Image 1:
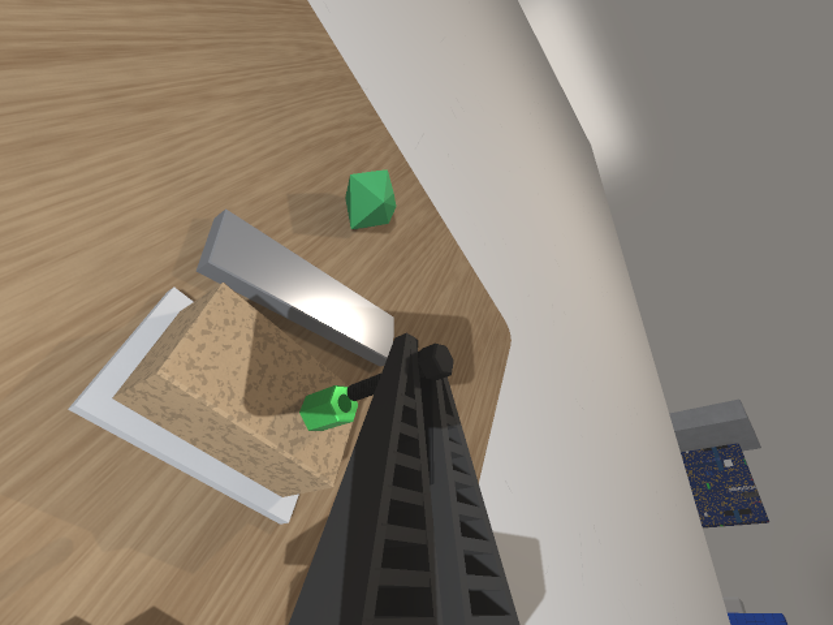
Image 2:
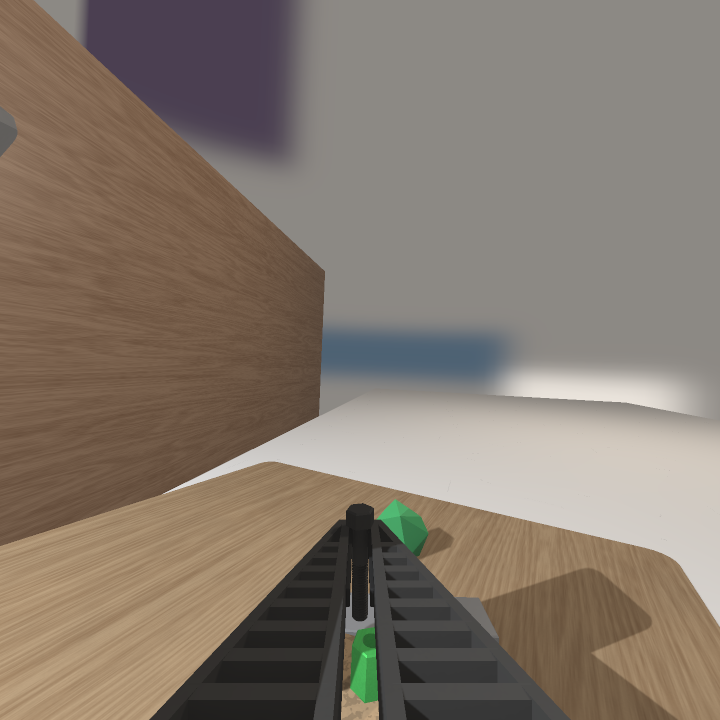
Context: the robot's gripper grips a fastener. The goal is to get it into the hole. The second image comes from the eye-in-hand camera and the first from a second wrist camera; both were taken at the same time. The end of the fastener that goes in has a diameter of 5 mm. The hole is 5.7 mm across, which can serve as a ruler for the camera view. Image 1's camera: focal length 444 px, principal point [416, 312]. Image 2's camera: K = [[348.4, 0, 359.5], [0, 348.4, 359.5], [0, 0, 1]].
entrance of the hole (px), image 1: [344, 403]
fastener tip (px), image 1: [352, 393]
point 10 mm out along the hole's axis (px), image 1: [369, 395]
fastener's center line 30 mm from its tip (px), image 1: [434, 362]
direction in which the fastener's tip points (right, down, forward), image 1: [-0.76, 0.35, 0.55]
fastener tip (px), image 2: [360, 616]
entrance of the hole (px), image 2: [371, 640]
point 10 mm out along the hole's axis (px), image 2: [373, 608]
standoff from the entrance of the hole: 7 mm
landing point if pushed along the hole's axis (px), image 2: [359, 639]
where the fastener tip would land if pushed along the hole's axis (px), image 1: [335, 399]
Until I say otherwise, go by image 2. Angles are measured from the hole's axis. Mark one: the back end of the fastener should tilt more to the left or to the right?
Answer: right
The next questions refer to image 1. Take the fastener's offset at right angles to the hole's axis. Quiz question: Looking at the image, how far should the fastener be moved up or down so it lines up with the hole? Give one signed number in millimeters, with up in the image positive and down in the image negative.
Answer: -2 mm
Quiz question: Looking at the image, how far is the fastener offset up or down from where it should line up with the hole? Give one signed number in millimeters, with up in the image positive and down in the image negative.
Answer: +2 mm
